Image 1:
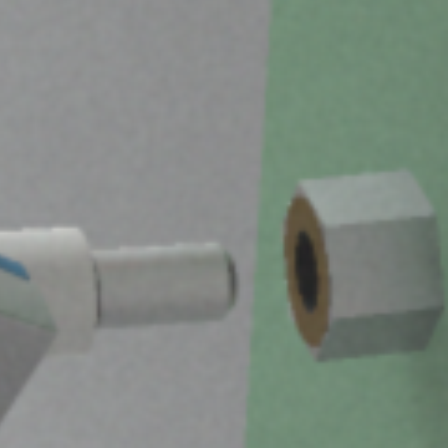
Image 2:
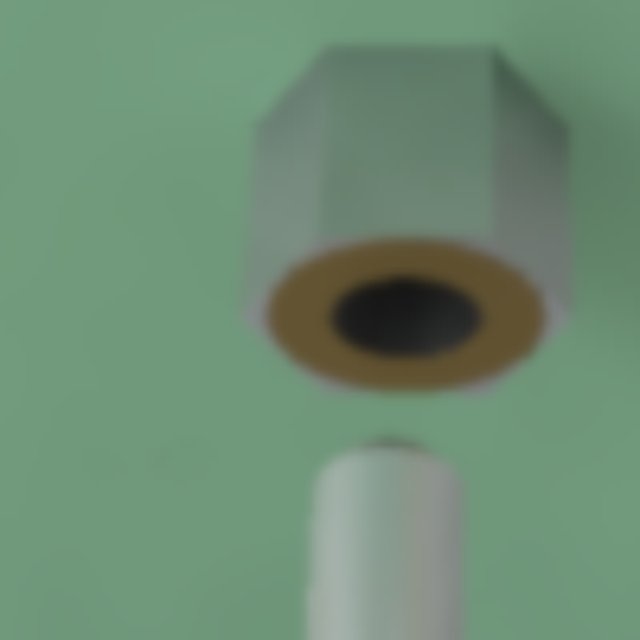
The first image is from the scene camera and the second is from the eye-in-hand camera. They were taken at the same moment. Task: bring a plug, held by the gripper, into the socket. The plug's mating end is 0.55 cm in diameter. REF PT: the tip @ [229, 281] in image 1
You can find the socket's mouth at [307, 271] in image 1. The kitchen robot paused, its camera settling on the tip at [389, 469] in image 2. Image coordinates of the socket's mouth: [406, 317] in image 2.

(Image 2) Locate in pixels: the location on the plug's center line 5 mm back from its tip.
[386, 608]
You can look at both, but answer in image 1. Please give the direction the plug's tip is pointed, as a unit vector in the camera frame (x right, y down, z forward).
[0.95, -0.09, 0.29]
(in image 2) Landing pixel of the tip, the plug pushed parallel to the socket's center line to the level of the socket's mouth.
[394, 323]
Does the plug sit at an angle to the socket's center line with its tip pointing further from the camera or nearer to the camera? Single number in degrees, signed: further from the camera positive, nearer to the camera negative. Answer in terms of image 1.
2
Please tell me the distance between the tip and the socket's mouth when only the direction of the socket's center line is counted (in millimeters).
6
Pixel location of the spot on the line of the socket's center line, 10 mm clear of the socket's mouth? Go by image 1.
[170, 286]
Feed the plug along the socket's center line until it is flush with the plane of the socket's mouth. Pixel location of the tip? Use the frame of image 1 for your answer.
[304, 273]
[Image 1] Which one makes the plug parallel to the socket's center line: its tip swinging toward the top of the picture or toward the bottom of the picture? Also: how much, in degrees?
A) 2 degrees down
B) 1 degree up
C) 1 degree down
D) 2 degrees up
D
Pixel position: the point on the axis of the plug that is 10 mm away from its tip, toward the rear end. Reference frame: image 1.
[92, 290]
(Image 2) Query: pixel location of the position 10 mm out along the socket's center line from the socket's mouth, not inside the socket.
[398, 589]
